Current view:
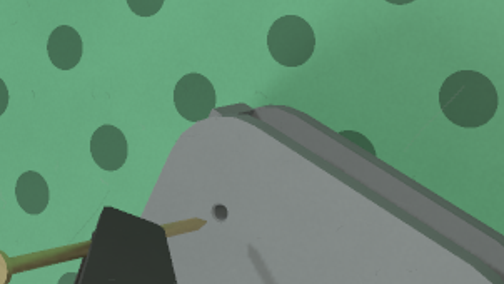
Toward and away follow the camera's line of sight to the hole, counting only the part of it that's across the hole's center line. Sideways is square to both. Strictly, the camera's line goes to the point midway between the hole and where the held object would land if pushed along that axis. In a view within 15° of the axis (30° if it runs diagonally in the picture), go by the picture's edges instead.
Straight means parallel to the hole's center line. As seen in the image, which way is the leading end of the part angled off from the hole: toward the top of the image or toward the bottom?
bottom

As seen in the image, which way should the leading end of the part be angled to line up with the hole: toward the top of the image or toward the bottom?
top

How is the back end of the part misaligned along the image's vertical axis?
Tilted up

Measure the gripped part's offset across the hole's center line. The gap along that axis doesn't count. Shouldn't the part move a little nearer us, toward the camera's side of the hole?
No

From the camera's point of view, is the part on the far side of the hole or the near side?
The near side

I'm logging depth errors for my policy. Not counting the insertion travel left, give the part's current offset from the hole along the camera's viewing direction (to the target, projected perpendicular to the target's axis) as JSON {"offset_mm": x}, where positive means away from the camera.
{"offset_mm": -2.1}
